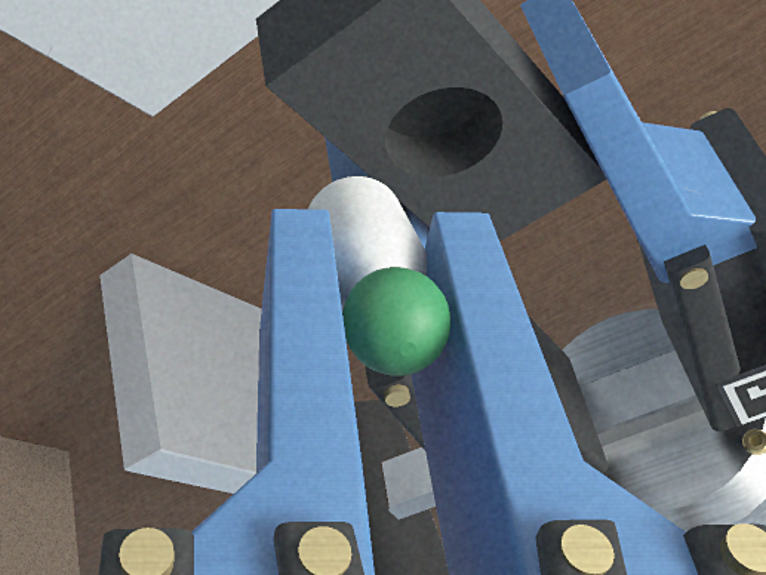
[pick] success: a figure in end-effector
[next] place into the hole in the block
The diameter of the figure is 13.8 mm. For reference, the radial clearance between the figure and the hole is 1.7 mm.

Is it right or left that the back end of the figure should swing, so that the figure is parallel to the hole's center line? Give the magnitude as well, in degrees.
Left, 7°
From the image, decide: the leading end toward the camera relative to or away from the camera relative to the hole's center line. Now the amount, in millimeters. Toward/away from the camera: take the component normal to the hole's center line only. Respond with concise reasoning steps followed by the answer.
Leading end at (352, 220), hole at (443, 134)
Gap along the axis ≈ 9.2 mm
Pushed straight in, it lands at (343, 175)
Its miss has a component of 13.9 px away from the camera
Scale that way ≈ 4.92 px/mm
Offset = 13.9 / 4.92 = 2.8 mm
Final answer: Away, 2.8 mm
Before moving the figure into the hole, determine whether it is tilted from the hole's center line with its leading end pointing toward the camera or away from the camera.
Away
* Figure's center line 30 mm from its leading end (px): (399, 329)
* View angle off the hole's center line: 44°
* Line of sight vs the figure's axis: 26°
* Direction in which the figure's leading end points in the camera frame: [-0.10, -0.37, 0.92]
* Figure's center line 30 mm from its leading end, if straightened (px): (391, 401)
